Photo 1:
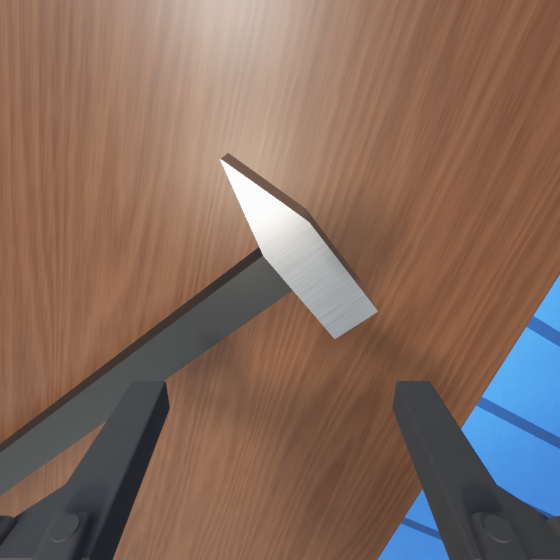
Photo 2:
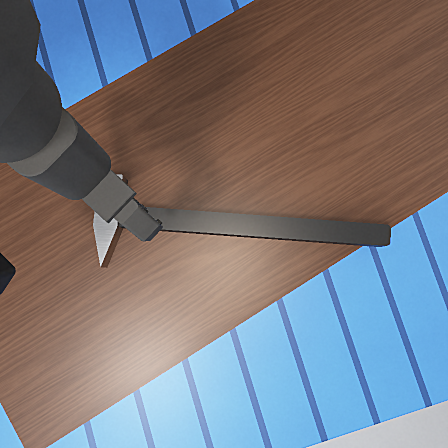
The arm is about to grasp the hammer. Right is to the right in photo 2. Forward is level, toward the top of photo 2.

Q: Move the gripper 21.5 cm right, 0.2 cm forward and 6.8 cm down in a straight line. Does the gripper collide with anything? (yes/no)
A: yes
